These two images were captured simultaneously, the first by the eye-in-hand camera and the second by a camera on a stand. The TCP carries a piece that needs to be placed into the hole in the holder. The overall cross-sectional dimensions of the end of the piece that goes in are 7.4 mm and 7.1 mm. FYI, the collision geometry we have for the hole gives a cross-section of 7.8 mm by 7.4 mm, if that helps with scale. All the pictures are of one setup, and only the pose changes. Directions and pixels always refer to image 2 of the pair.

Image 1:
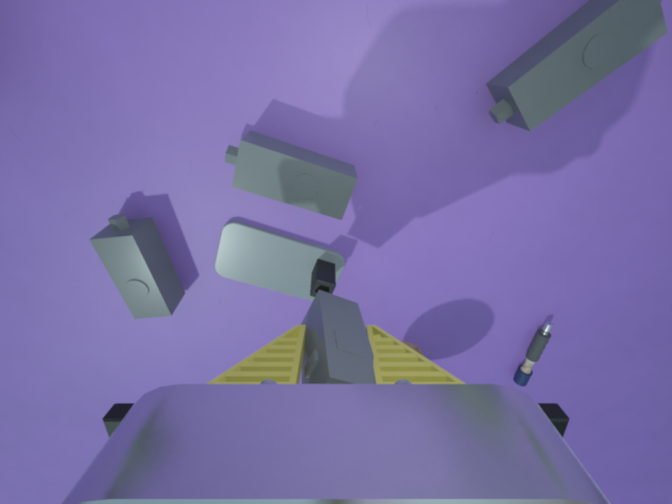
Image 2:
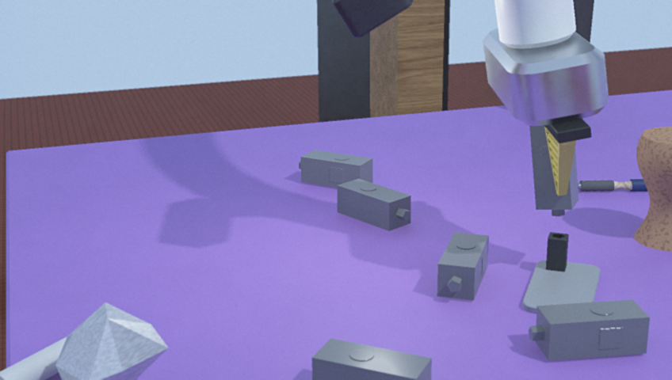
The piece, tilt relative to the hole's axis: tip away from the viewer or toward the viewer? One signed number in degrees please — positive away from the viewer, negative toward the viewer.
-3

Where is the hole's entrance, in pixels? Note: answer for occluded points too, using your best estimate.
(558, 235)

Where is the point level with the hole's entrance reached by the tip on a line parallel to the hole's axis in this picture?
(557, 234)

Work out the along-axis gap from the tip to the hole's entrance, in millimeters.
12 mm

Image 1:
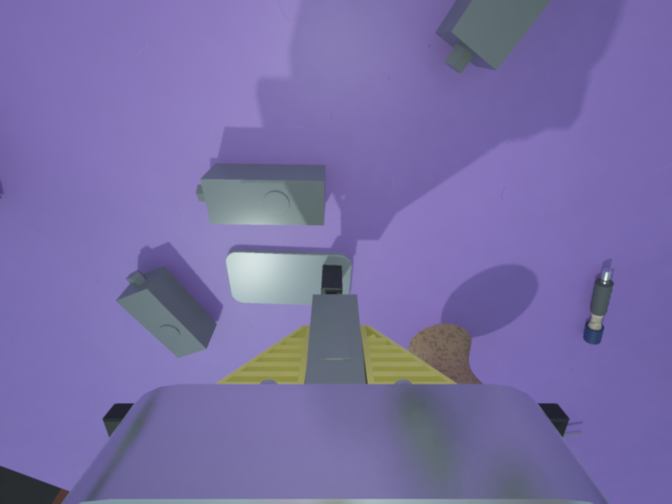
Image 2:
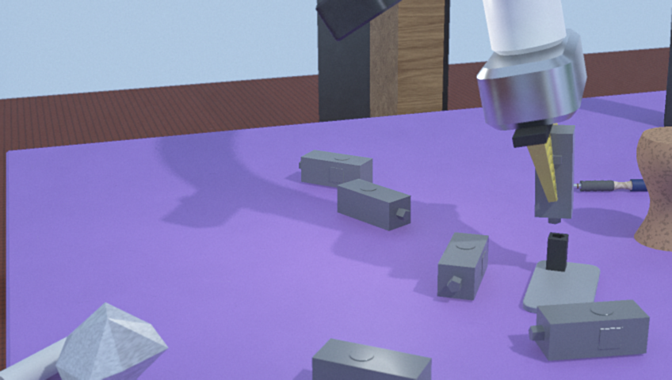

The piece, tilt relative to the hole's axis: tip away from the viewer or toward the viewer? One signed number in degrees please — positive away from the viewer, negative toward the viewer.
0

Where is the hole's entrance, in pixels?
(558, 235)

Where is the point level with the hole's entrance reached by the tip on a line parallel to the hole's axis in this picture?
(553, 234)

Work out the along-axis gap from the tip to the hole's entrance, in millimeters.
7 mm

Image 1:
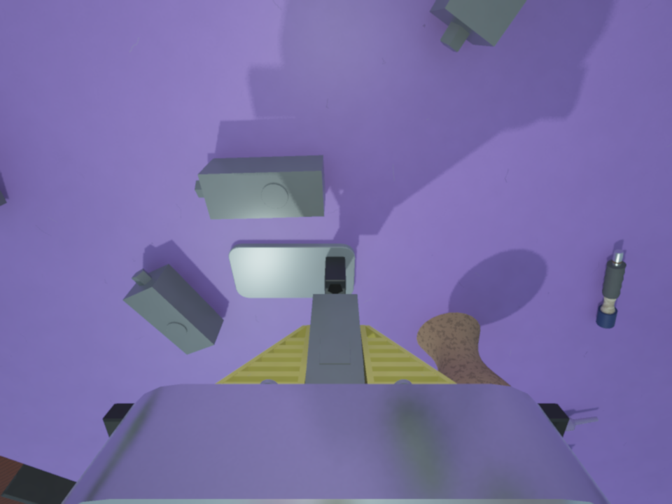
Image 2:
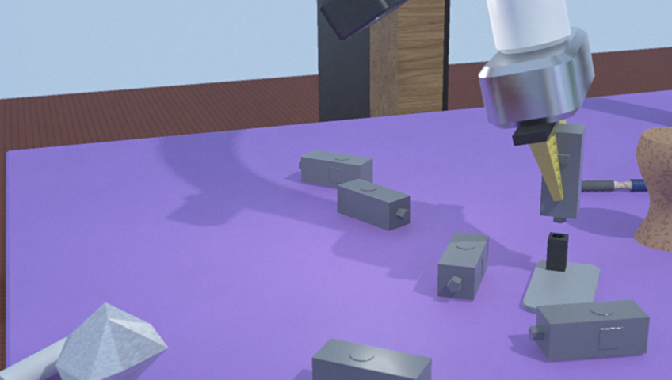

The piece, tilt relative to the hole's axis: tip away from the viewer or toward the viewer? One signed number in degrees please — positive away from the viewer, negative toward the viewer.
0

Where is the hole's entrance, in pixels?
(558, 235)

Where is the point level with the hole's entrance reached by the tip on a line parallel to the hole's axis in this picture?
(558, 235)

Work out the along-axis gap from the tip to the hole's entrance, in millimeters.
9 mm
